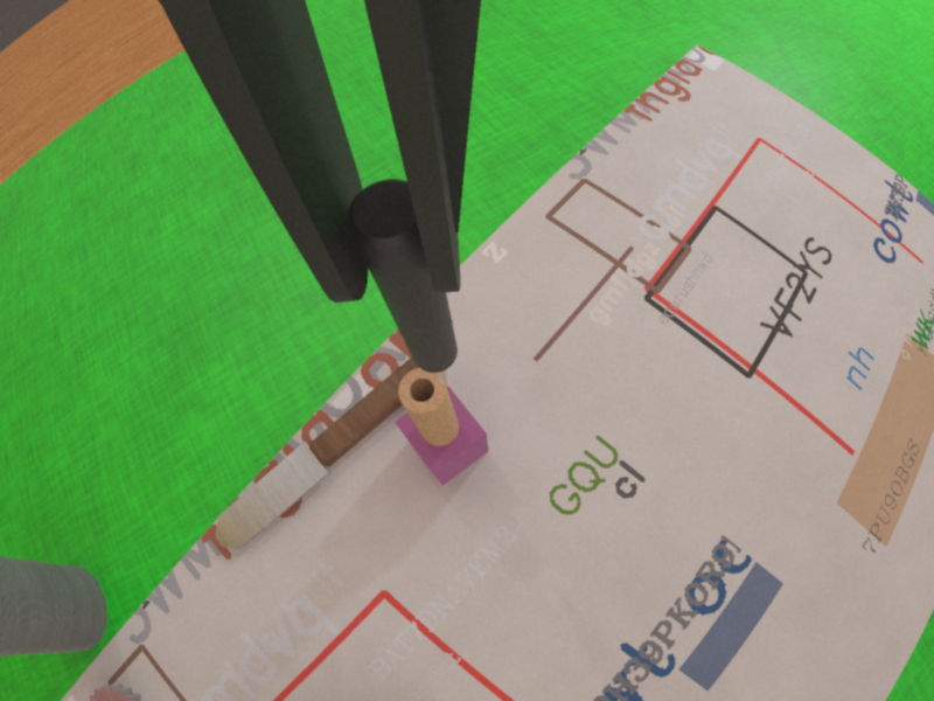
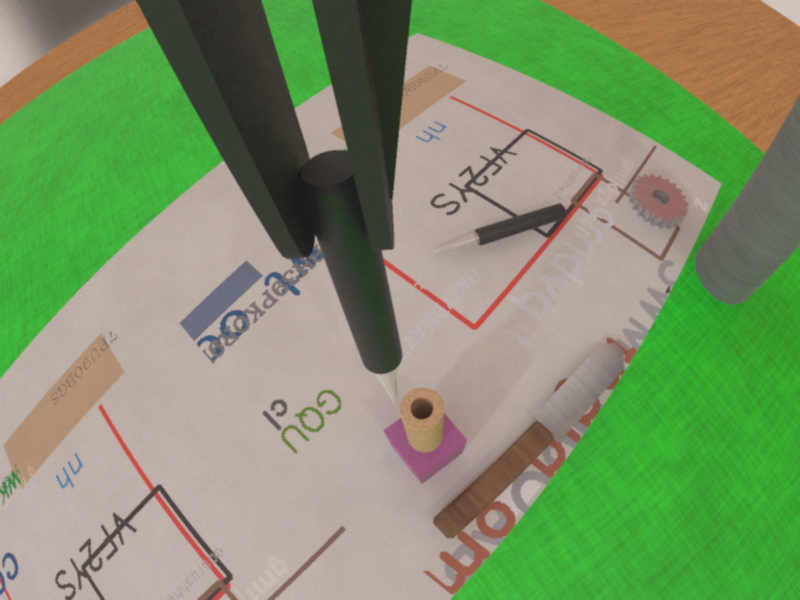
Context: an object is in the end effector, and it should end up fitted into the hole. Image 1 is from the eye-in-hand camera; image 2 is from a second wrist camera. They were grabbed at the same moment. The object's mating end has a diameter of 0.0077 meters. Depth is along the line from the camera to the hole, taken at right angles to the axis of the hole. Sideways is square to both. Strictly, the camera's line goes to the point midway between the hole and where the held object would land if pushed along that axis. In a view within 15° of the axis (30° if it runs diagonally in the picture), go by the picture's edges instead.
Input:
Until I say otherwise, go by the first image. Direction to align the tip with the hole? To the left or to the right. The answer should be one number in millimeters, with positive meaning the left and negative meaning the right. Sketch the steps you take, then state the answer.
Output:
Tip at (446, 383), hole at (421, 390)
Gap along the axis ≈ 7.1 mm
Pushed straight in, it lands at (448, 391)
Its miss has a component of 24.3 px to the right
Scale that way ≈ 3.1 px/mm
Offset = 24.3 / 3.1 = 7.8 mm
So: 7.8
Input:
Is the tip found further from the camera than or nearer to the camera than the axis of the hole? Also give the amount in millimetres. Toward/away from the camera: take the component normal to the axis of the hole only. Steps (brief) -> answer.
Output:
The first image: tip at (446, 383), hole at (421, 390)
The second image: tip at (395, 401), hole at (421, 408)
Let g be the gap along the axis, d the offset away from the first image's camera, and s the offset to the right in the first image
s ≈ 7.8 mm
In the first image it looks -1.4 mm out along the axis: 0.35 g + 0.93 d - 0.06 s = -1.4
In the second image it looks 3.2 mm out along the axis: 0.26 g - 0.93 d - 0.26 s = 3.2
Solving: g = 7.0 mm, d = -3.7 mm
So: 3.7 mm nearer
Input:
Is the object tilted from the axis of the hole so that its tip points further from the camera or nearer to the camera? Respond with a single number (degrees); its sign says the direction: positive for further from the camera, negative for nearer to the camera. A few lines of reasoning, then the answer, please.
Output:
Tip at (446, 383)
50 mm back along its center line: (427, 330)
If it were straight, that would be at (422, 309)
The difference has a component of 20.1 px nearer to the camera
At about 4.02 px/mm, that's 20.1 / 4.02 = 5.0 mm
Its top leans asin(5.0 / 50) = 6° that way, so its tip points further from the camera
So: 6
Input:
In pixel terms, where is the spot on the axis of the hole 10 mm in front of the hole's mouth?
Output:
(417, 379)
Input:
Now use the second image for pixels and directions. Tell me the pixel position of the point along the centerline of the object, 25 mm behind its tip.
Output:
(386, 370)
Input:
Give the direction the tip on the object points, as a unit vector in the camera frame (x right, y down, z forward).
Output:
[0.10, 0.55, 0.83]
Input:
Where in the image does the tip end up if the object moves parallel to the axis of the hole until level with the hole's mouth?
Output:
(397, 407)
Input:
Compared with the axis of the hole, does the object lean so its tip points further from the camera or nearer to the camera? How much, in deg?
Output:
6° nearer
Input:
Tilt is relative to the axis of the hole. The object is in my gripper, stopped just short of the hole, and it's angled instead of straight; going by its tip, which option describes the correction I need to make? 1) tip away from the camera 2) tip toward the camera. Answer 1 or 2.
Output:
1
